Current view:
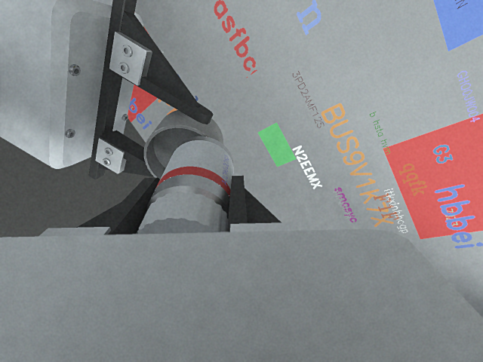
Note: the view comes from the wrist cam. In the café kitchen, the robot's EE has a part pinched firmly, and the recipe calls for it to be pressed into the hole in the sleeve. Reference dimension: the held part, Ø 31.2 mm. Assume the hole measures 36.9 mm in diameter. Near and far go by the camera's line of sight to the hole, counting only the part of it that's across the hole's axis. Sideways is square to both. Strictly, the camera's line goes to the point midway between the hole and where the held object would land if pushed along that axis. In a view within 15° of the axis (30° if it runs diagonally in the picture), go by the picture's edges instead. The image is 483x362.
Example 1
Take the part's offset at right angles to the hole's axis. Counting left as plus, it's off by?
-10.3 mm
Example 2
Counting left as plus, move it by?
10.3 mm
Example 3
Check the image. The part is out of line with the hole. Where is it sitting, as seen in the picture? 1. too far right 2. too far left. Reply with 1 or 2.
1
